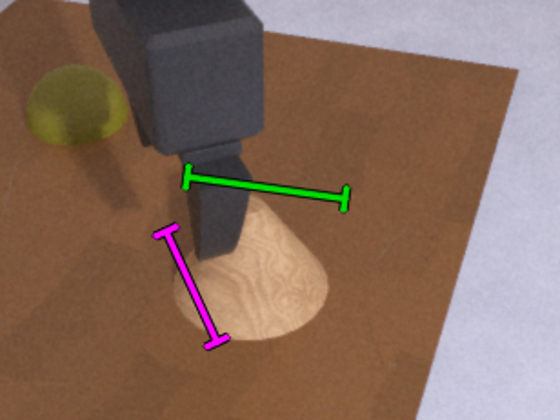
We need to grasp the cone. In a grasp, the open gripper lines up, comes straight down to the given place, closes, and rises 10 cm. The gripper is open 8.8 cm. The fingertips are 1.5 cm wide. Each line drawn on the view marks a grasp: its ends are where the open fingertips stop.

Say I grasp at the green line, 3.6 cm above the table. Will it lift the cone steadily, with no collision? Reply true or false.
false
